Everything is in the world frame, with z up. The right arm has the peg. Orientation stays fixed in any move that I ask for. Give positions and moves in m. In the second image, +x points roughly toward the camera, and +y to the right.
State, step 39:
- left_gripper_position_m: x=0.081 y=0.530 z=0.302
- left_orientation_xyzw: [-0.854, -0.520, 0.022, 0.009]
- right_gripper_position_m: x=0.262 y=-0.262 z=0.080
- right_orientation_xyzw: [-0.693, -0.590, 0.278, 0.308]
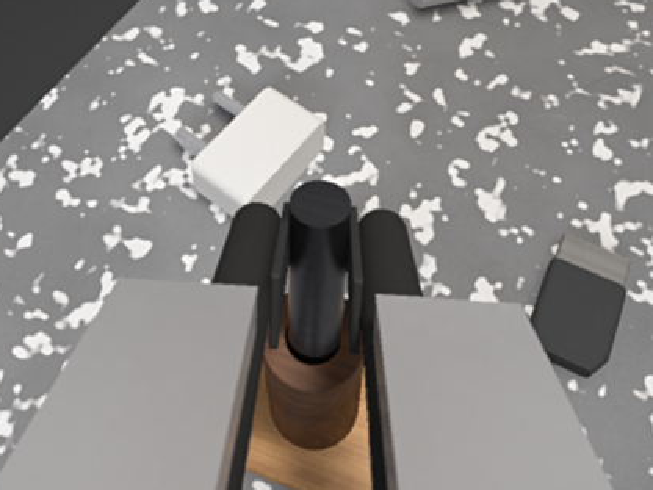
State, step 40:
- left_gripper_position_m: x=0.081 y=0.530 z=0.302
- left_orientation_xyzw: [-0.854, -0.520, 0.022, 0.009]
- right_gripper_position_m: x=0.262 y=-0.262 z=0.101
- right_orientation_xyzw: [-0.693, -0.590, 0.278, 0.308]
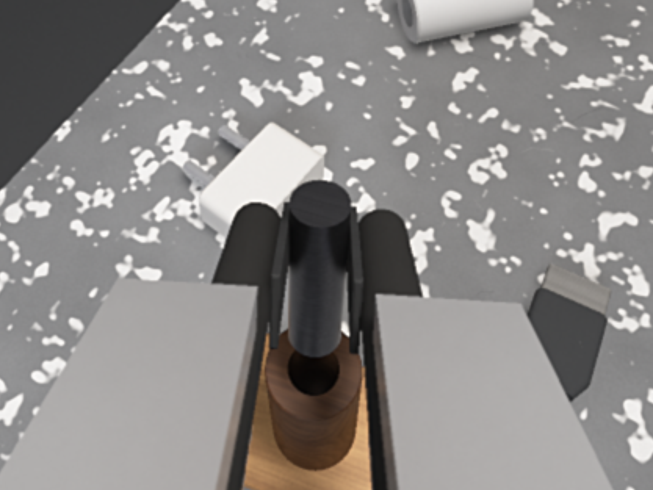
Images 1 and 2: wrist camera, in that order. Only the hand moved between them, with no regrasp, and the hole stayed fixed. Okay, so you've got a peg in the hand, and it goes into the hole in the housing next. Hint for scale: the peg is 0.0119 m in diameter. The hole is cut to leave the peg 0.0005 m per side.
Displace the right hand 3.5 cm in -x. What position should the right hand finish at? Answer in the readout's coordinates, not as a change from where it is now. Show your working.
Now at x=0.262 y=-0.262 z=0.101
Move by x=-0.035 y=0.000 z=0.000
x: 0.262 - 0.035 = 0.227
y: -0.262 + 0.000 = -0.262
z: 0.101 + 0.000 = 0.101
Final answer: x=0.227 y=-0.262 z=0.101

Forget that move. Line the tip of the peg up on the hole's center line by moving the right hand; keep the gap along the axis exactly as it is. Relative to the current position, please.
x=0.000 y=0.000 z=0.000

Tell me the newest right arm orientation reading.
[-0.693, -0.590, 0.278, 0.308]
